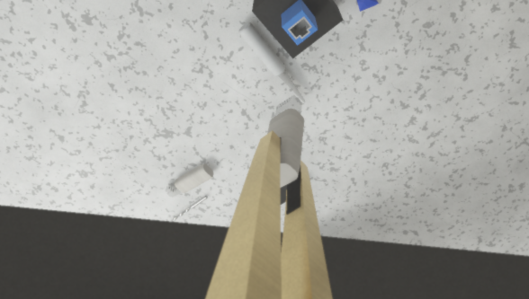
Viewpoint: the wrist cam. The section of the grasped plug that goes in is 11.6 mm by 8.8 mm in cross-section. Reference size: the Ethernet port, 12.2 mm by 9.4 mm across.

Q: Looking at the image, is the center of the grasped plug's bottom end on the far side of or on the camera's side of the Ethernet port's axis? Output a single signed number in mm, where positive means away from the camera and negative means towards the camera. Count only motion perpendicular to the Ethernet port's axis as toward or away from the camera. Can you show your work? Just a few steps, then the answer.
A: Leading end at (289, 104), Ethernet port at (299, 28)
Gap along the axis ≈ 88.1 mm
Pushed straight in, it lands at (285, 41)
Its miss has a component of 11.6 px away from the camera
Scale that way ≈ 1.41 px/mm
Offset = 11.6 / 1.41 = 8.2 mm
Final answer: 8.2
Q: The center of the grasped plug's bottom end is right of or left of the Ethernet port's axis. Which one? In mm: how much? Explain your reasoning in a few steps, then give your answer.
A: Leading end at (289, 104), Ethernet port at (299, 28)
Gap along the axis ≈ 88.1 mm
Pushed straight in, it lands at (285, 41)
Its miss has a component of 15.2 px left
Scale that way ≈ 1.45 px/mm
Offset = 15.2 / 1.45 = 10.5 mm
Final answer: 10.5 mm left
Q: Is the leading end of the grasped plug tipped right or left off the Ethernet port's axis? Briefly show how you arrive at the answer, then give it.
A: Leading end at (289, 104)
30 mm back along its center line: (284, 140)
If it were straight, that would be at (291, 136)
The difference has a component of 7.9 px left
At about 2.17 px/mm, that's 7.9 / 2.17 = 3.6 mm
Its tail end leans asin(3.6 / 30) = 7° that way, so its leading end points right
Final answer: right
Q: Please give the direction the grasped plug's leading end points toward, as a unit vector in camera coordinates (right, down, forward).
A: [0.07, -0.66, 0.75]
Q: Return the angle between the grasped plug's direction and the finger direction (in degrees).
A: 9
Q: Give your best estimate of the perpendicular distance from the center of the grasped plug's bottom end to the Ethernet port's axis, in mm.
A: 13.3
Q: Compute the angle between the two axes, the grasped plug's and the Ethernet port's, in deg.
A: 8
